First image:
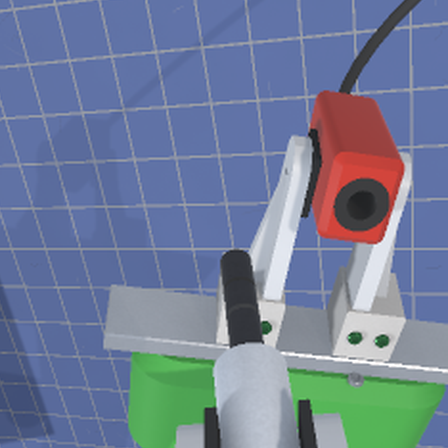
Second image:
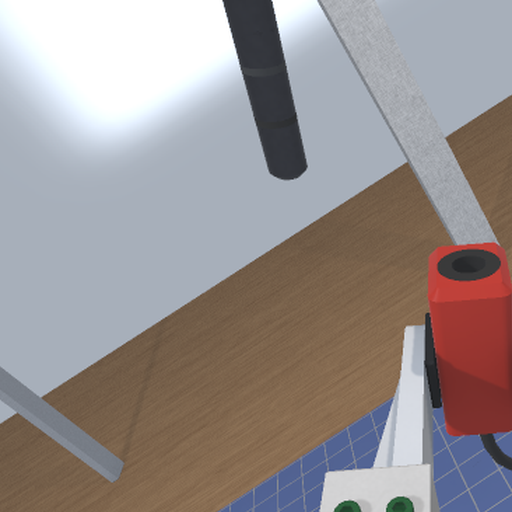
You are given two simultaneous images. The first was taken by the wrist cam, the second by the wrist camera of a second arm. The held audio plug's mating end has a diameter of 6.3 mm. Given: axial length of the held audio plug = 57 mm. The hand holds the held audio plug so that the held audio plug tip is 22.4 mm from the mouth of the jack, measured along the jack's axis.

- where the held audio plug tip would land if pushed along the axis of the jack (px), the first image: x=232, y=206
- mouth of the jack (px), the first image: x=361, y=205
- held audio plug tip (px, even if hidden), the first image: x=235, y=259
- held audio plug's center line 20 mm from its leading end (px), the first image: x=244, y=329
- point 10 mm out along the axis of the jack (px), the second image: x=465, y=217
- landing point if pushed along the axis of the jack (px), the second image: x=321, y=288
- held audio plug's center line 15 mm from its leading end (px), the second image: x=266, y=79
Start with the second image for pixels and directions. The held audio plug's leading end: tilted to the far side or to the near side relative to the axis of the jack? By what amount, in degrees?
9.1° to the far side
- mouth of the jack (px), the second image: x=468, y=264
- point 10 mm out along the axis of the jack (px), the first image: x=368, y=227
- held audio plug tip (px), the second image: x=289, y=173
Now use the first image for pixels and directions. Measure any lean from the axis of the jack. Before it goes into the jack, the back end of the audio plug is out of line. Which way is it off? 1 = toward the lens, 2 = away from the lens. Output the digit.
2
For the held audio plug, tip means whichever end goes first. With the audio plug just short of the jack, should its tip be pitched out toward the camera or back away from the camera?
Back away from the camera
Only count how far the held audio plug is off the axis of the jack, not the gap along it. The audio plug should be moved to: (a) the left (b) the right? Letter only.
b
